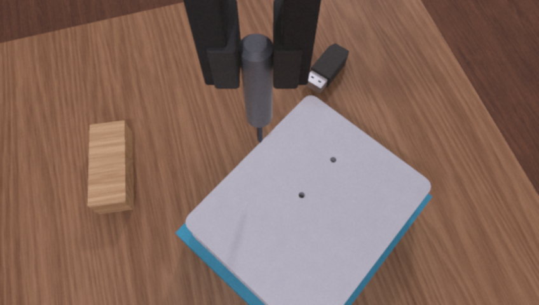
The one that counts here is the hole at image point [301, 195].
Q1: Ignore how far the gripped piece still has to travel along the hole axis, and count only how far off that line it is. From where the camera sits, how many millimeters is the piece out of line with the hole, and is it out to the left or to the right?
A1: 24 mm, to the left
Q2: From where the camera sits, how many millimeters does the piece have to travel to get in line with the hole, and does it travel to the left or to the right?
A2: 24 mm, to the right
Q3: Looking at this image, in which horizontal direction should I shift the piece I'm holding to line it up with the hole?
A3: To the right.
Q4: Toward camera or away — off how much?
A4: 18 mm away from the camera.
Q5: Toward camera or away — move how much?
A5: 18 mm toward the camera.
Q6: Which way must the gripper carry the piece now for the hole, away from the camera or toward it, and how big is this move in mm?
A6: Toward the camera, 18 mm.
